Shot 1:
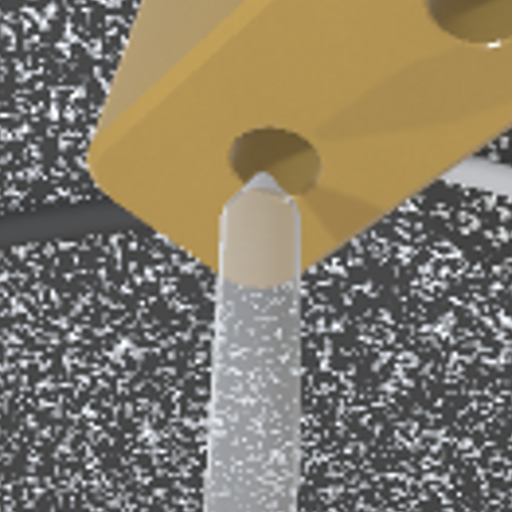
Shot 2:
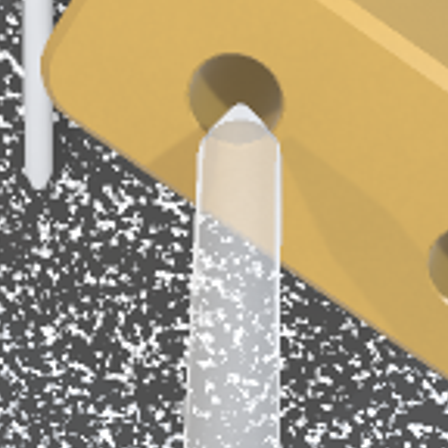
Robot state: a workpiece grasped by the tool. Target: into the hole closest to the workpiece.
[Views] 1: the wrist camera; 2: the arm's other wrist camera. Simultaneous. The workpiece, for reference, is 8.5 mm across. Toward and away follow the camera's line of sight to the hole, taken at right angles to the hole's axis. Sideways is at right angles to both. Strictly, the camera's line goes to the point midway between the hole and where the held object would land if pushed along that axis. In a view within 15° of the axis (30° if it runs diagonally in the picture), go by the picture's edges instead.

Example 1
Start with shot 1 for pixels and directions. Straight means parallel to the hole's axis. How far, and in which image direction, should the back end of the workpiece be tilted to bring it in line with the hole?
8° to the left
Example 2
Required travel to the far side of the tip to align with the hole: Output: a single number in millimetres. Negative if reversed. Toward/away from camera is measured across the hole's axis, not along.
2
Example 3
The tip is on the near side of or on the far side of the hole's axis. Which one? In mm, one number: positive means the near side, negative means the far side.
2
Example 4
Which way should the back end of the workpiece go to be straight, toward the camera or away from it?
Away from the camera, by 14°.
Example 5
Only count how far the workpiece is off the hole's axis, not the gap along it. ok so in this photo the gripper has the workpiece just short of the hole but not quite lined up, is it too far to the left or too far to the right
too far to the left
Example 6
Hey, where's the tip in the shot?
(262, 180)
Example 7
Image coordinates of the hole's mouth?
(275, 164)
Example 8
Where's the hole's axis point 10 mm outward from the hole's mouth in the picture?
(256, 230)
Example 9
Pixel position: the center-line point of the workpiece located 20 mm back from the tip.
(258, 291)
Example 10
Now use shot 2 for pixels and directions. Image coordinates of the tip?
(240, 112)
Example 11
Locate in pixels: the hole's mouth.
(234, 101)
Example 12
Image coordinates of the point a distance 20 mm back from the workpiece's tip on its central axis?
(237, 228)
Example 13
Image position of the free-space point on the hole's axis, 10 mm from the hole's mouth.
(211, 140)
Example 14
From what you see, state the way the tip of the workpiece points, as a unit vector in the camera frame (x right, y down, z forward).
[0.09, -0.73, 0.68]
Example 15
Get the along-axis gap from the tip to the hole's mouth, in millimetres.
4
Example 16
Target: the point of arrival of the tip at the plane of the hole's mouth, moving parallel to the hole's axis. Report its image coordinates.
(250, 95)
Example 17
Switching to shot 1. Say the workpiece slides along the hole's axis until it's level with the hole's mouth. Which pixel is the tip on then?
(270, 152)
